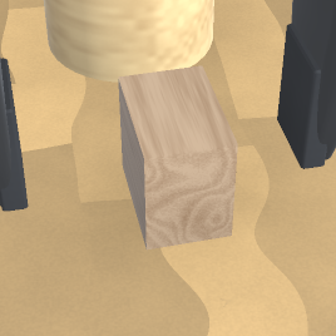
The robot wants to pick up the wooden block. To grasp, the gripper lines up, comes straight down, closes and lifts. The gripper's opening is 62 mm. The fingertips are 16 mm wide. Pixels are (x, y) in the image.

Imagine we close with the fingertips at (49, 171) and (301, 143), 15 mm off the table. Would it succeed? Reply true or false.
true
